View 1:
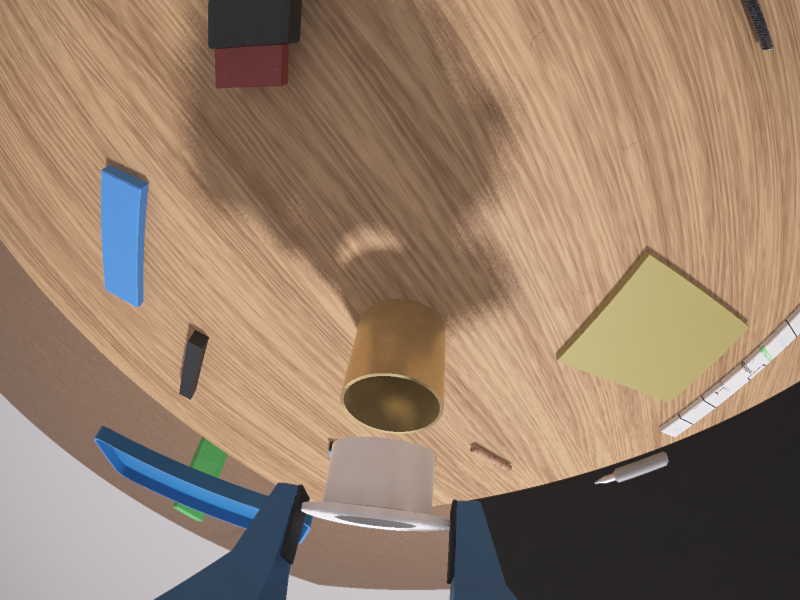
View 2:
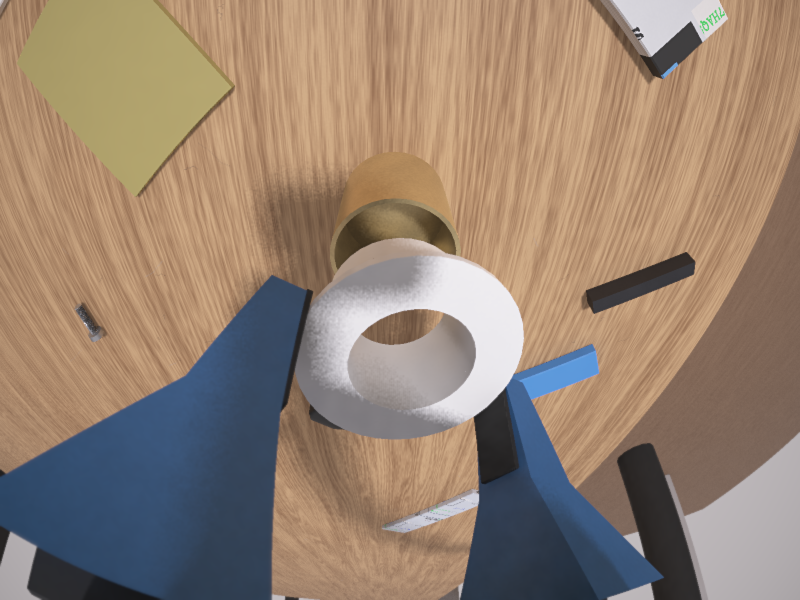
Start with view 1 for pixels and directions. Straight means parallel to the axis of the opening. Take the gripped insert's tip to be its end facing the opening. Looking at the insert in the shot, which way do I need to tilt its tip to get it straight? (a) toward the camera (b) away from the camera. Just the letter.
b
